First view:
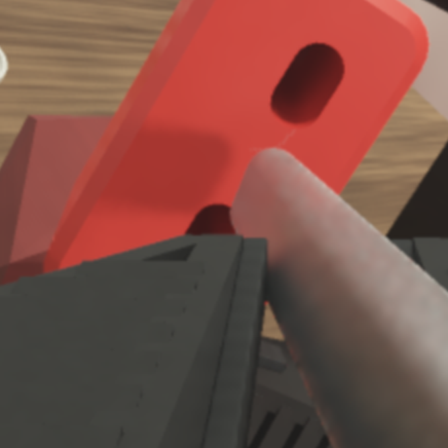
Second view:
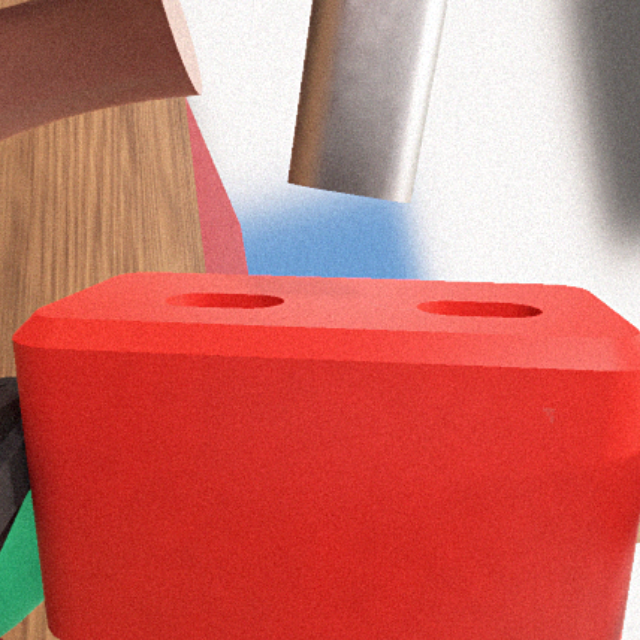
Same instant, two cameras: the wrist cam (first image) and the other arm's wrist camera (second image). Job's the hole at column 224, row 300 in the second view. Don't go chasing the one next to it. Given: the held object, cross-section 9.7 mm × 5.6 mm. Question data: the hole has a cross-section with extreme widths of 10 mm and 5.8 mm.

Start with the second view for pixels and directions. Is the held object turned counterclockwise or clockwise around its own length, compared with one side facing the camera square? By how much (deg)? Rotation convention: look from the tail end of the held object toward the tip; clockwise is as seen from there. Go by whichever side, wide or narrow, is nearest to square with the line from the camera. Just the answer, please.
Counterclockwise, 4°
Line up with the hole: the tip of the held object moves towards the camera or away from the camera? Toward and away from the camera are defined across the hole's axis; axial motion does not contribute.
Away
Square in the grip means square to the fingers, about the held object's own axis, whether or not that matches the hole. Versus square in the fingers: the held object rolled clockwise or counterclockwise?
Clockwise
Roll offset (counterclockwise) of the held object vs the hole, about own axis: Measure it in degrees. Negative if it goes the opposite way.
8
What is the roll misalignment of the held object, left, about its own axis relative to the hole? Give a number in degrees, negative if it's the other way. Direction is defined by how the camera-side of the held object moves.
-8
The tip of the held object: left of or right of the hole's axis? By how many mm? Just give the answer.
Right, 10 mm
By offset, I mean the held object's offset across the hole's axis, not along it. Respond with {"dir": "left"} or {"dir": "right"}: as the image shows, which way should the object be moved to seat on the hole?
{"dir": "left"}
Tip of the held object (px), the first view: (265, 194)
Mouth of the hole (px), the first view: (208, 242)
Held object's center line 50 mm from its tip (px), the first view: (389, 366)
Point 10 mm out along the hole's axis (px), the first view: (209, 277)
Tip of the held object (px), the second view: (349, 192)
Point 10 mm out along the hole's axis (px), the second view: (220, 175)
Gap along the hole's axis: 9 mm
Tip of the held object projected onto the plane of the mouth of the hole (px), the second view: (347, 305)
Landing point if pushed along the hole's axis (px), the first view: (259, 169)
